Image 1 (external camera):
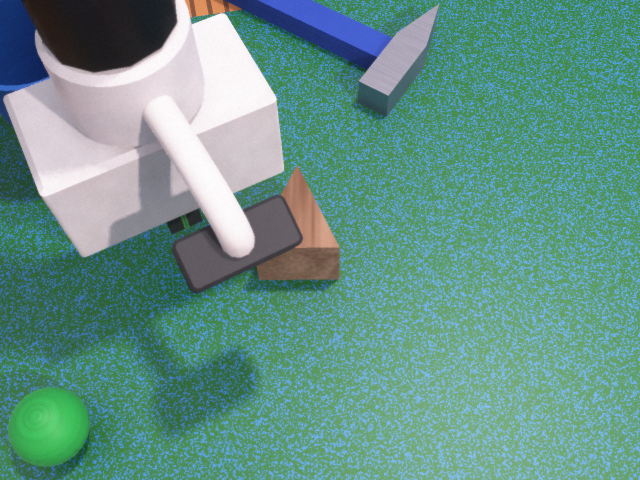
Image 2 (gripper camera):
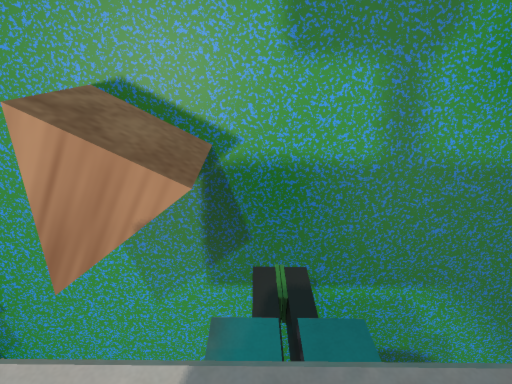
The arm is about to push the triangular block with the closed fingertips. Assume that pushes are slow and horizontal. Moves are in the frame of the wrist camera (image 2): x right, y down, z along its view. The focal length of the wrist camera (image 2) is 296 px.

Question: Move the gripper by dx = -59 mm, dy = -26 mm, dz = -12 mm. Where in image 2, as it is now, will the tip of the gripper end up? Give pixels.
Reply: [102, 208]

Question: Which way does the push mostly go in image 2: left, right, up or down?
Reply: left

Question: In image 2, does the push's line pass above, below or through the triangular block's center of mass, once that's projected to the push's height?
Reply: Below it

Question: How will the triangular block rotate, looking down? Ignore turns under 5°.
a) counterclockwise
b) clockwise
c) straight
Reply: b
